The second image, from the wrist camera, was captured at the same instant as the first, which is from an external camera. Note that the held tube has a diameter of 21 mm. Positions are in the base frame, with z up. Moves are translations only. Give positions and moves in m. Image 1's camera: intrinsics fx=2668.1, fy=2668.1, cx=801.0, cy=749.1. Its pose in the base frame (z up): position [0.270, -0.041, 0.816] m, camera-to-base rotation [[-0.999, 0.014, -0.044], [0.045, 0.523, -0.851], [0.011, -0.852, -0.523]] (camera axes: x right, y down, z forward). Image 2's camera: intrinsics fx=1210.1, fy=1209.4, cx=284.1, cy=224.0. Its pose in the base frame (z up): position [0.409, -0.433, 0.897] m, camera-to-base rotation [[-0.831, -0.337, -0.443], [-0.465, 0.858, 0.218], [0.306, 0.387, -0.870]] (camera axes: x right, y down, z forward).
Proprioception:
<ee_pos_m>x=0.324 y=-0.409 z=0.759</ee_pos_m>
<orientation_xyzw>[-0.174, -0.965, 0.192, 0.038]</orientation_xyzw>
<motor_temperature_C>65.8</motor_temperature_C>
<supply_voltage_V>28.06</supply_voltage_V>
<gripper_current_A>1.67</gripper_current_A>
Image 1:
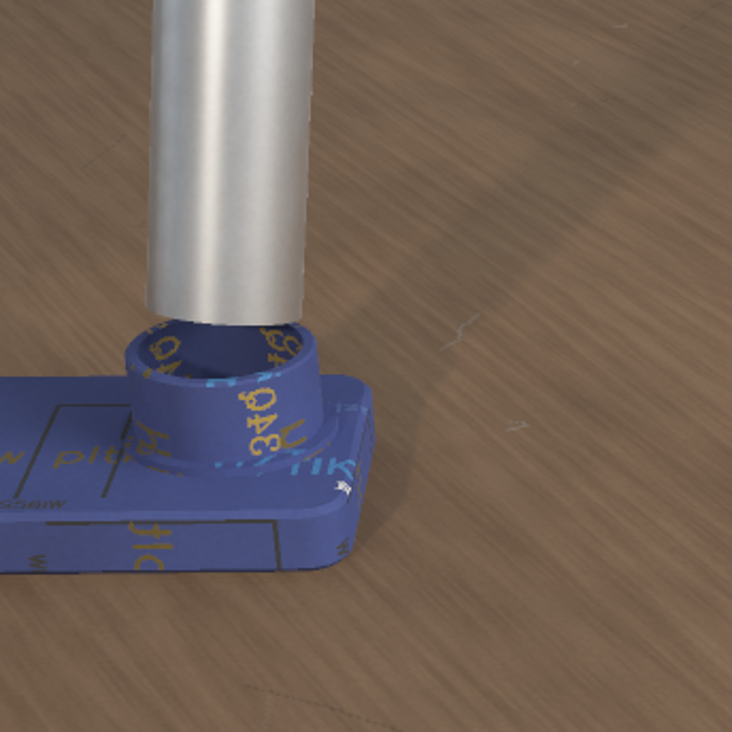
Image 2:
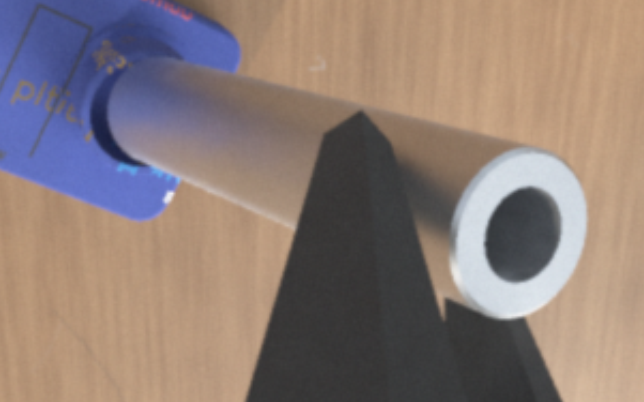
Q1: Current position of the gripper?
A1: x=0.324 y=-0.409 z=0.759
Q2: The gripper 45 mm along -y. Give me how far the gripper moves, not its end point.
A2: x=0.000 y=-0.045 z=0.000
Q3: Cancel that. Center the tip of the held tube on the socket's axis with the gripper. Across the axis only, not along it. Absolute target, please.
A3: x=0.325 y=-0.406 z=0.759
